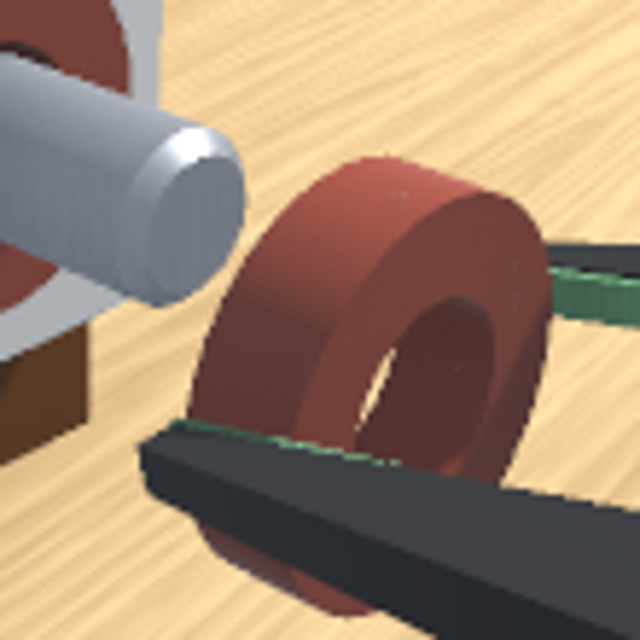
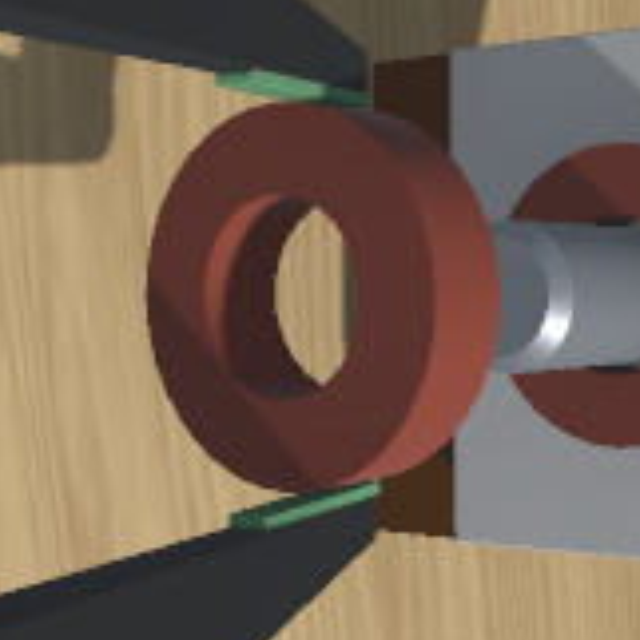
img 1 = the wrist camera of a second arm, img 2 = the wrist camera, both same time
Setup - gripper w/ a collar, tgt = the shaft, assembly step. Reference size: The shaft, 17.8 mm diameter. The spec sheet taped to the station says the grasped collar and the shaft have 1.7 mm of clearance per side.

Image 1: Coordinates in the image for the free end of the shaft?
x=197, y=224
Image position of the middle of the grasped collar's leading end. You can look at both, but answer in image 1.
x=327, y=366
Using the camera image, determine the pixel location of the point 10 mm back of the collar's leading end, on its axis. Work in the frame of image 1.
x=416, y=404
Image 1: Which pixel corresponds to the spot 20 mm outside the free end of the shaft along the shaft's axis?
x=365, y=294
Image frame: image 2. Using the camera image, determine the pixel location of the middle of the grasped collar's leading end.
x=347, y=294
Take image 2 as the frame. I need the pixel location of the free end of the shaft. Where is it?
x=497, y=296
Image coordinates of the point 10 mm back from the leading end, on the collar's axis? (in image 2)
x=285, y=297
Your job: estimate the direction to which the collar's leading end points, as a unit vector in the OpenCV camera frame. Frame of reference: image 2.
[0.51, -0.03, 0.86]
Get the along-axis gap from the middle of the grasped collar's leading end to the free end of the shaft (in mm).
16.5 mm
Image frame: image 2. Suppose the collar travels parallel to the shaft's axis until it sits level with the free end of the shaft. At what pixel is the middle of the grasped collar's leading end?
x=437, y=294
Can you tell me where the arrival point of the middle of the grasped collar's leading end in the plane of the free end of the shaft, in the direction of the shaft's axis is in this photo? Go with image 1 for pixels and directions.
x=193, y=306
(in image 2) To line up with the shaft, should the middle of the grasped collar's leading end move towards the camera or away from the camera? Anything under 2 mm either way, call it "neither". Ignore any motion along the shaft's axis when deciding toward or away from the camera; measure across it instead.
towards
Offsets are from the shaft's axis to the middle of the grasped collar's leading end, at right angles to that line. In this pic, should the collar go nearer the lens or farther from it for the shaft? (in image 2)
Nearer
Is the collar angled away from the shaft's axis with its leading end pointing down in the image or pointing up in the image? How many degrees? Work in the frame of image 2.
up, 1°
